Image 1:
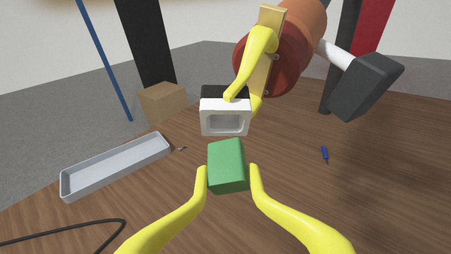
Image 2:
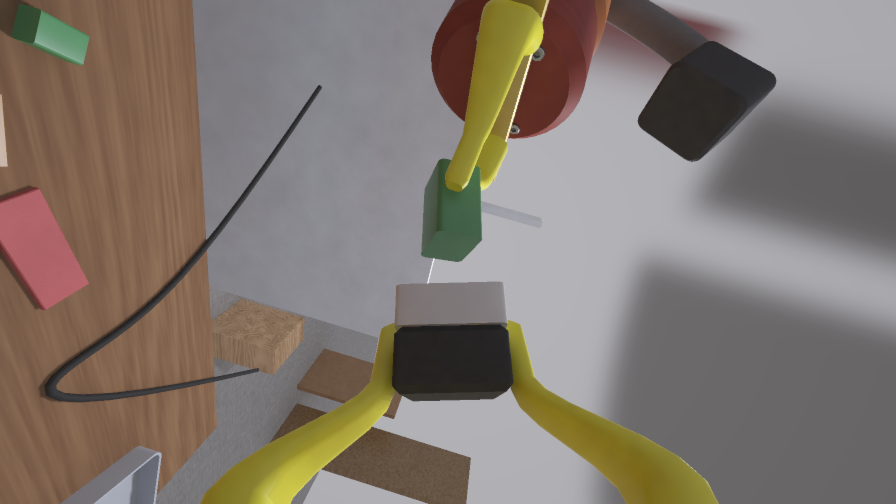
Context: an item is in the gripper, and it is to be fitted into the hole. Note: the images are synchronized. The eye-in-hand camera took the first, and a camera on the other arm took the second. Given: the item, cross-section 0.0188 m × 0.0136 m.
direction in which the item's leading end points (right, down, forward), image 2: [-0.01, 0.91, -0.42]
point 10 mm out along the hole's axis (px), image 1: (225, 137)
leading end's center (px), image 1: (226, 146)
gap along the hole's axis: 16.8 mm

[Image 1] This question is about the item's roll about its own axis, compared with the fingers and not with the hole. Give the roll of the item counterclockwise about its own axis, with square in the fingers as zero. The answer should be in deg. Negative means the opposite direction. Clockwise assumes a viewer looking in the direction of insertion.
16

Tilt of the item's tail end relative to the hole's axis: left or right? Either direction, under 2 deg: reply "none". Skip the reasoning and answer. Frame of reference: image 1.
none
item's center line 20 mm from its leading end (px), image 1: (228, 180)
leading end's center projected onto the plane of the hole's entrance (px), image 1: (225, 123)
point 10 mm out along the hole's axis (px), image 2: (449, 269)

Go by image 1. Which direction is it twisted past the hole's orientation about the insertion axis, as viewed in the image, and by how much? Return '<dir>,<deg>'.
counterclockwise,20

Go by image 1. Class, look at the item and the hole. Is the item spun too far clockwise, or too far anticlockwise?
anticlockwise
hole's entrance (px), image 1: (225, 124)
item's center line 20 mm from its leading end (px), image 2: (450, 191)
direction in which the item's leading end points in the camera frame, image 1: [-0.05, -0.76, 0.64]
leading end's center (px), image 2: (450, 247)
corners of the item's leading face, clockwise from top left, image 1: (206, 143), (239, 136), (245, 149), (215, 155)

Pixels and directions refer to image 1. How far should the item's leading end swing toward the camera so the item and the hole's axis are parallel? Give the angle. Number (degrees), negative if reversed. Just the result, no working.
2

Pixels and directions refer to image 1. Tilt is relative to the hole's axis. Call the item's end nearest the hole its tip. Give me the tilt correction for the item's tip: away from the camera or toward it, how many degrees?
Toward the camera, 2°
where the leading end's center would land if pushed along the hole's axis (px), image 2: (451, 302)
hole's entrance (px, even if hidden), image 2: (450, 302)

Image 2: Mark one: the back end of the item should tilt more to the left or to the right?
left

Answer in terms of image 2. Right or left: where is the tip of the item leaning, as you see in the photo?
left
